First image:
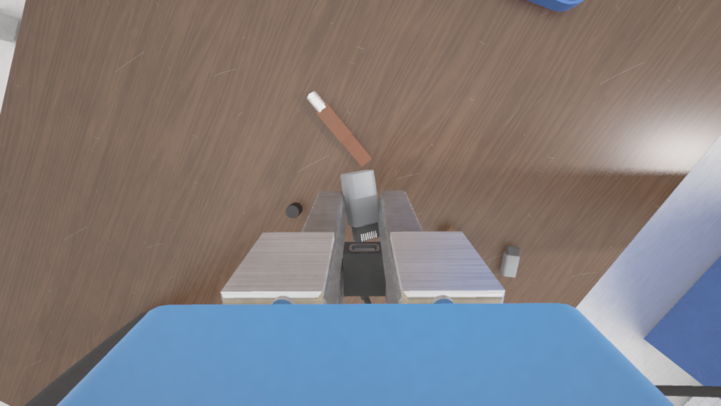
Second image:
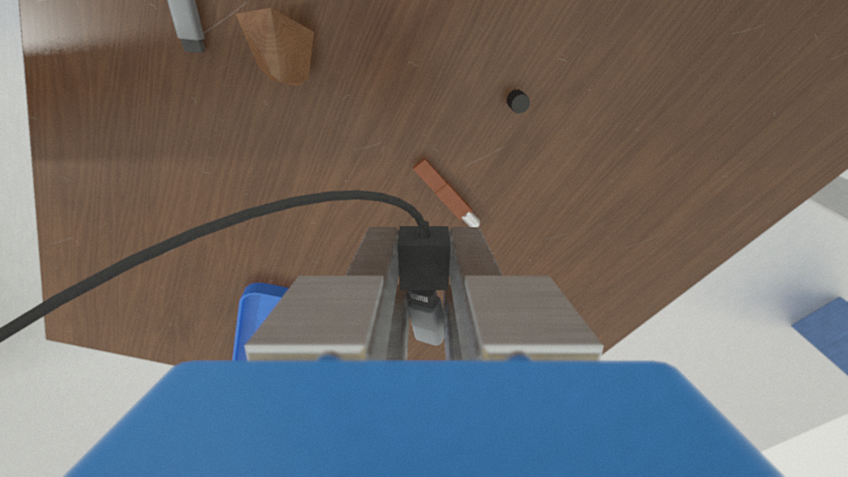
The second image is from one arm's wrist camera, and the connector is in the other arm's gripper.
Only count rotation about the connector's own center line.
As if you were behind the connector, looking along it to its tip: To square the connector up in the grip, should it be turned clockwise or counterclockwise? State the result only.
Clockwise
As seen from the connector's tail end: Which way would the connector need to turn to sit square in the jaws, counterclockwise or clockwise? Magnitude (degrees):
Clockwise, 24.6°
